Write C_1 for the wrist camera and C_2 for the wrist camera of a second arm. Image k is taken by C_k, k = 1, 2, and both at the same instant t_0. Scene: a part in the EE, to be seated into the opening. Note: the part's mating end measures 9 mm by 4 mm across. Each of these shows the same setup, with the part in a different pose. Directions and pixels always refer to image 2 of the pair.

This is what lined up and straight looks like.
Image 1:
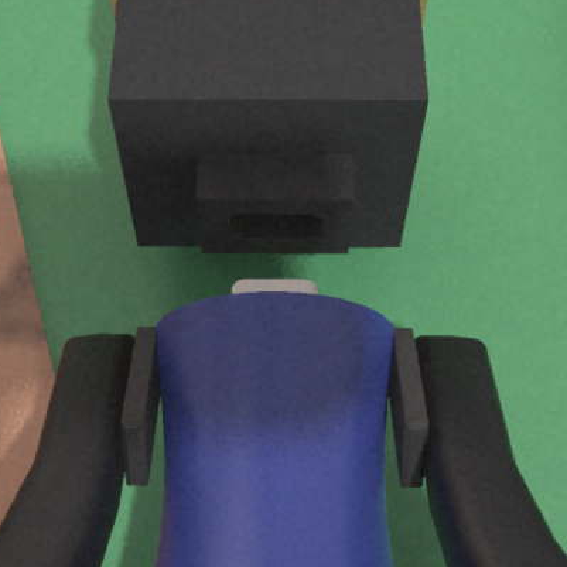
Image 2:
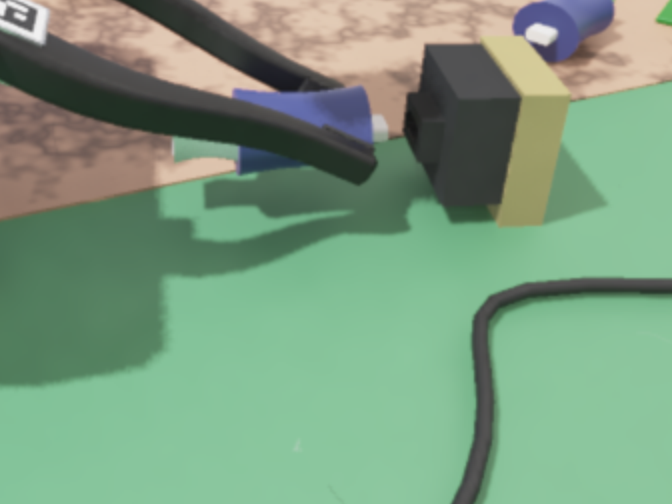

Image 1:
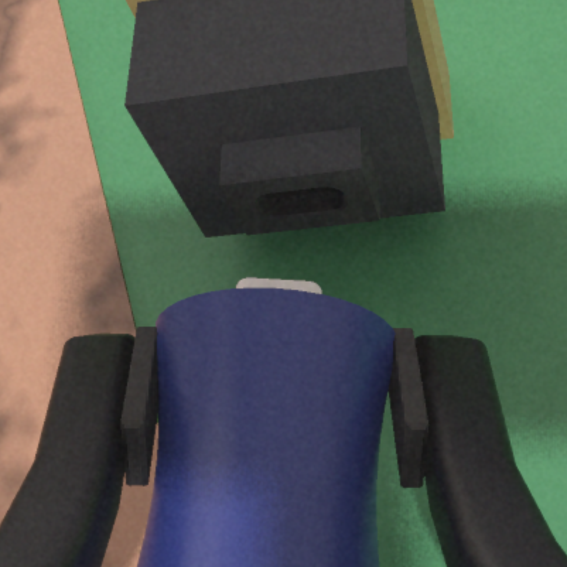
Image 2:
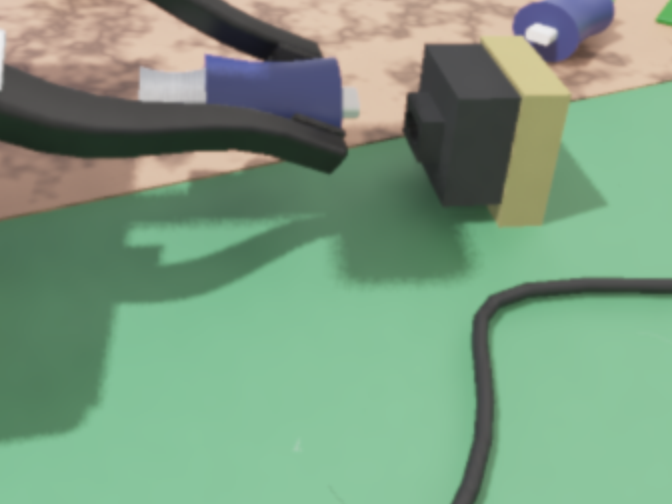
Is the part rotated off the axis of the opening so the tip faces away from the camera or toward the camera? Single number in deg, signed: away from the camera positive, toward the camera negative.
-1

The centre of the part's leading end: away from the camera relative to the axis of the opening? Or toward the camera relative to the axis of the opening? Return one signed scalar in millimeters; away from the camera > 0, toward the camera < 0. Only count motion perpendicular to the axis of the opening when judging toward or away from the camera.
-3

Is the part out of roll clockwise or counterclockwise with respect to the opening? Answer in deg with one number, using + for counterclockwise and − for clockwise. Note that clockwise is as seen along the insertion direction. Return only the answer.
-15

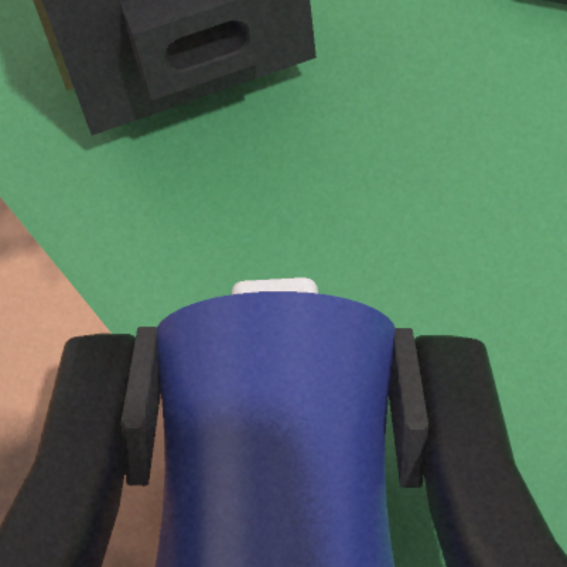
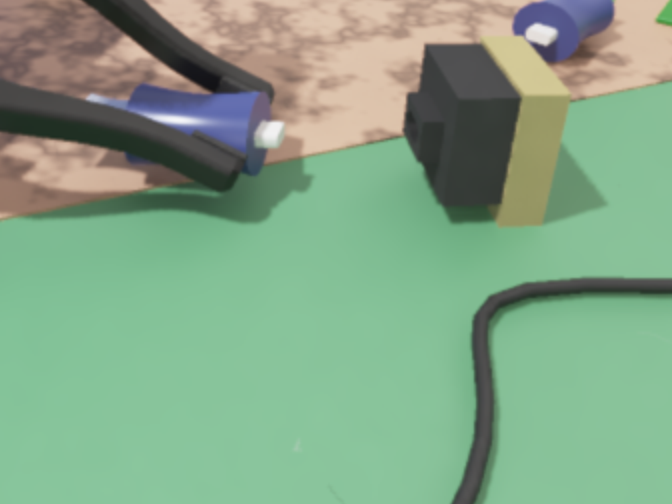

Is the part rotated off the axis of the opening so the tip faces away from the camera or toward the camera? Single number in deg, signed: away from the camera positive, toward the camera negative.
-21

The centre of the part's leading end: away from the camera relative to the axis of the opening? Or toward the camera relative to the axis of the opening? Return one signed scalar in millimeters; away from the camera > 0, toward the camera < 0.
+5

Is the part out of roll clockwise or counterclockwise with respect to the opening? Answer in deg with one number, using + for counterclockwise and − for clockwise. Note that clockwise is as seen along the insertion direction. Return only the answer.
+2

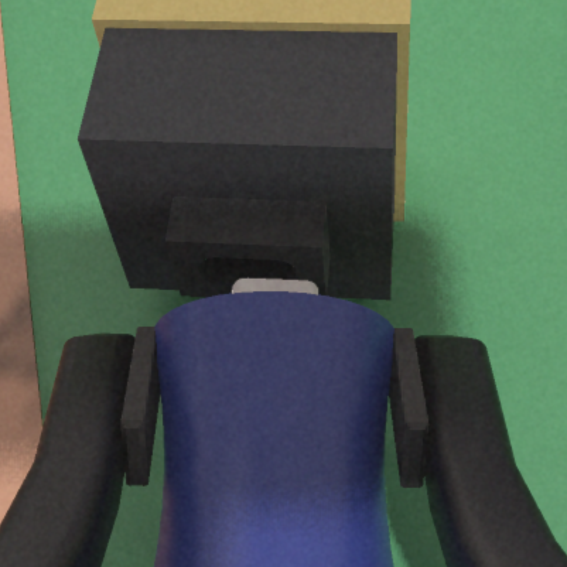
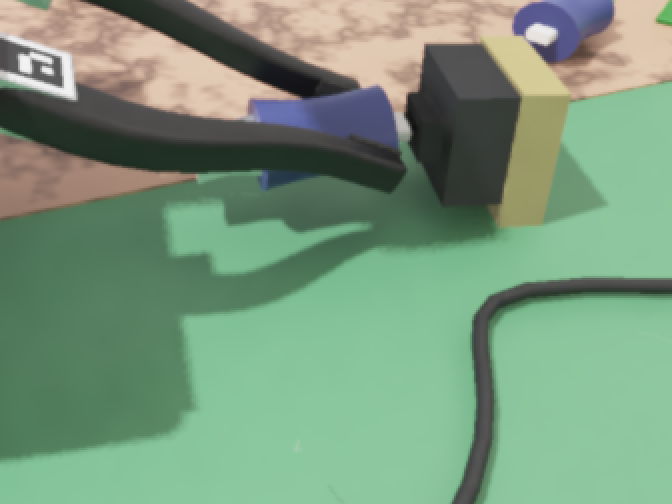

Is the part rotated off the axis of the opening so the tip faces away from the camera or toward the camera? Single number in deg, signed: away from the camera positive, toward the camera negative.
+3

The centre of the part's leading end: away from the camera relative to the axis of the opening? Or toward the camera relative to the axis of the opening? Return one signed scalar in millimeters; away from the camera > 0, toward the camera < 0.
-4

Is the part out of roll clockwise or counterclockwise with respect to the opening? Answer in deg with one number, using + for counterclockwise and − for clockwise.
-9

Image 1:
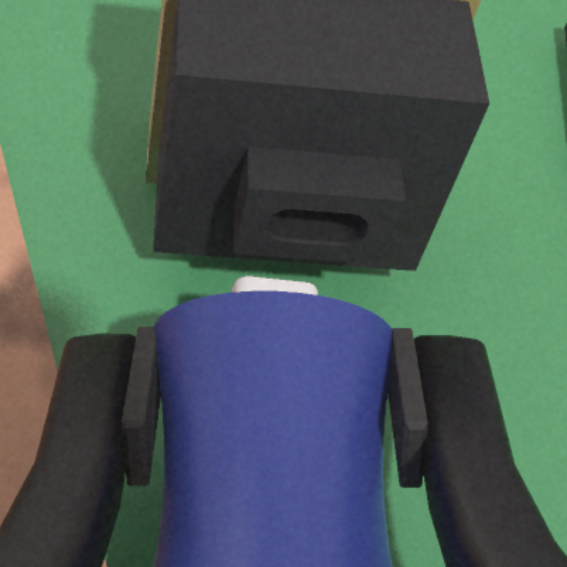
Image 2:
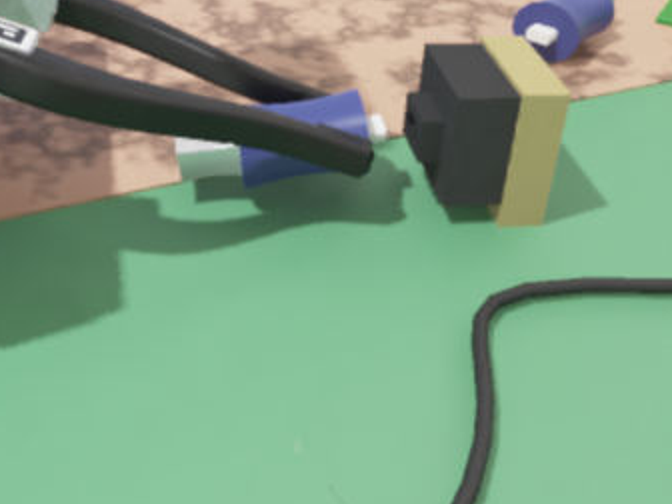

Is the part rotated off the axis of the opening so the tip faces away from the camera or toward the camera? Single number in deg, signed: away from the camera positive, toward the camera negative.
-4

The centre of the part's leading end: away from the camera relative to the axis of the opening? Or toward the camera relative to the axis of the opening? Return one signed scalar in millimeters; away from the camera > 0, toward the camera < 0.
+5

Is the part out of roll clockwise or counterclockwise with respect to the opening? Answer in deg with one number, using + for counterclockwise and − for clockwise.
-3
